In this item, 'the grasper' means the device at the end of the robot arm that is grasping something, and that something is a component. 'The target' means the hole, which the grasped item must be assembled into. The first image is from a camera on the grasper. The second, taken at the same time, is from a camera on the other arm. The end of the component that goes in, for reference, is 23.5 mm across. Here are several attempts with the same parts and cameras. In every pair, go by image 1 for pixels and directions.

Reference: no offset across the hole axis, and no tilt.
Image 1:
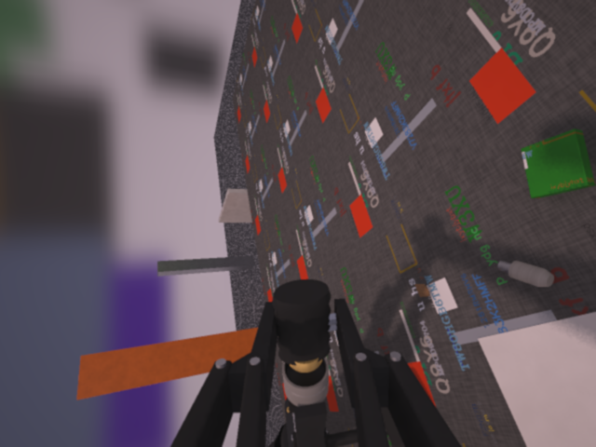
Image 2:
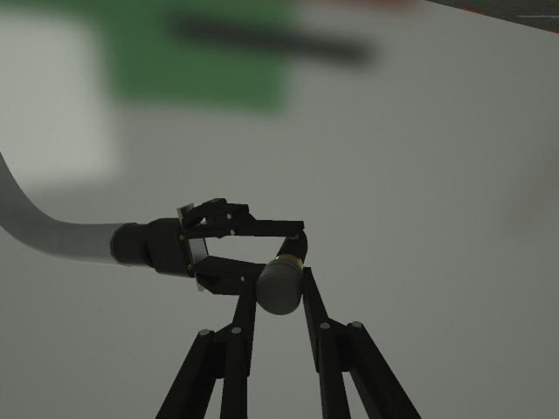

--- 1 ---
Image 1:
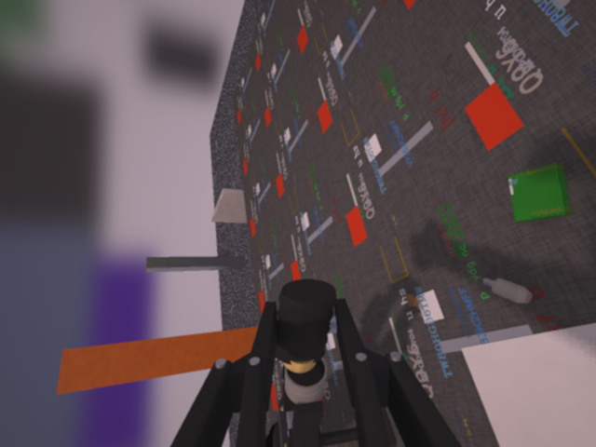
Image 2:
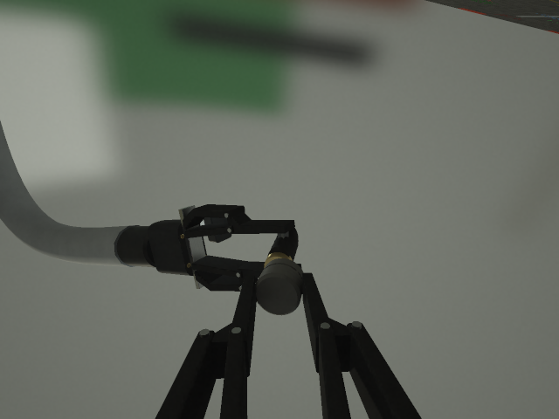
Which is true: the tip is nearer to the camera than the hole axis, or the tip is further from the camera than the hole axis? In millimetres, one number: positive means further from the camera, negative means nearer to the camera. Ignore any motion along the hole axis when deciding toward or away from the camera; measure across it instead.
-13
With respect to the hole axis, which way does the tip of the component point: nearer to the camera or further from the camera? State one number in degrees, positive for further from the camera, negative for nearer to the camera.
-1
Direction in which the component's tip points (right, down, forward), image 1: [-0.10, 0.87, 0.49]

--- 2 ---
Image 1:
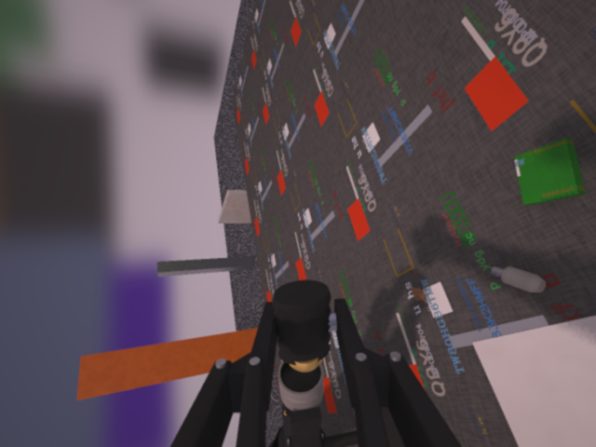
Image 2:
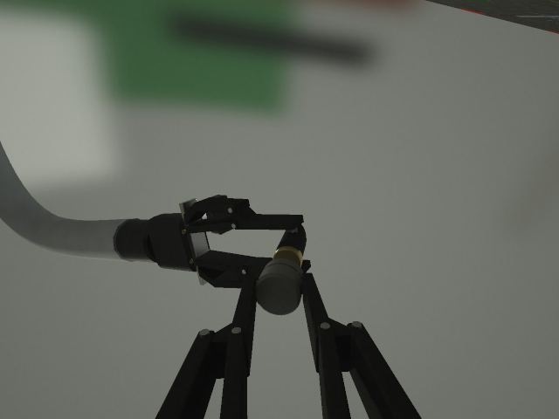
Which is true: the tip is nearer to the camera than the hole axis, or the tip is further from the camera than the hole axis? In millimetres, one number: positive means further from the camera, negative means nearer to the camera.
-1
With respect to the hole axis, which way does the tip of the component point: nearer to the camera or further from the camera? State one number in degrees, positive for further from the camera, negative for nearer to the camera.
1
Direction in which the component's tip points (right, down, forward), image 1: [0.04, 0.85, 0.53]

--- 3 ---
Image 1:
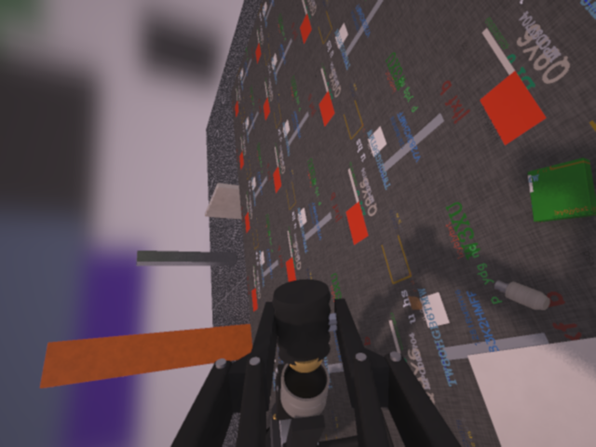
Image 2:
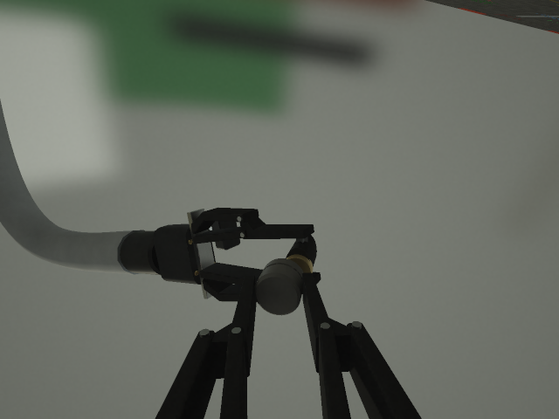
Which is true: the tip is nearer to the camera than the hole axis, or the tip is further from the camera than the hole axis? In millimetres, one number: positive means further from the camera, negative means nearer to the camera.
8
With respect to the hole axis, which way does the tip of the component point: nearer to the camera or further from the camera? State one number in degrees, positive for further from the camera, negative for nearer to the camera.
1
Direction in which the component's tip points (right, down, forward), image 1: [0.05, 0.86, 0.51]

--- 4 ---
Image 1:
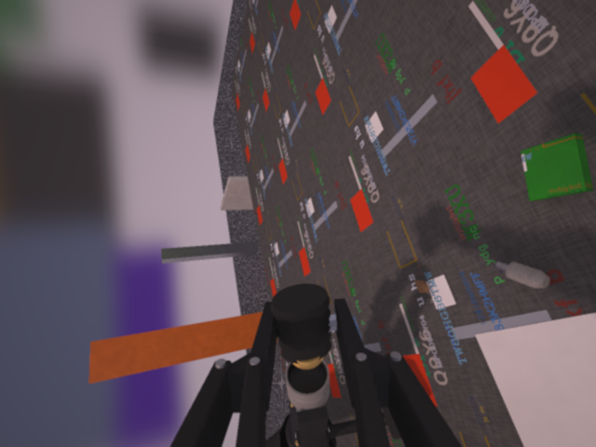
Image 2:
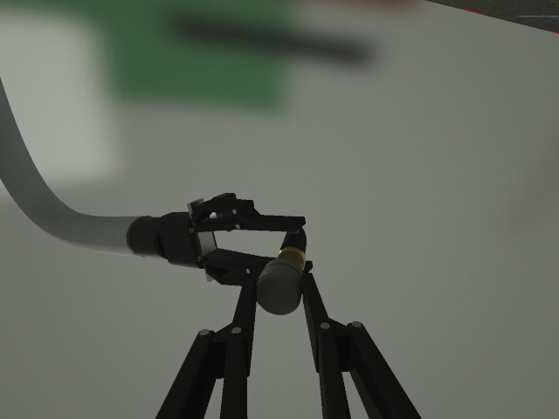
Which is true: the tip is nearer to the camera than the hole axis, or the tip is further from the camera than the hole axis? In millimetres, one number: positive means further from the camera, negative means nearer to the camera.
1
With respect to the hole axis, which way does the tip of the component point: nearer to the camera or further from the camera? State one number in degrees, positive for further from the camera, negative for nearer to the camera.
4
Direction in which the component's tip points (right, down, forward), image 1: [0.08, 0.79, 0.61]
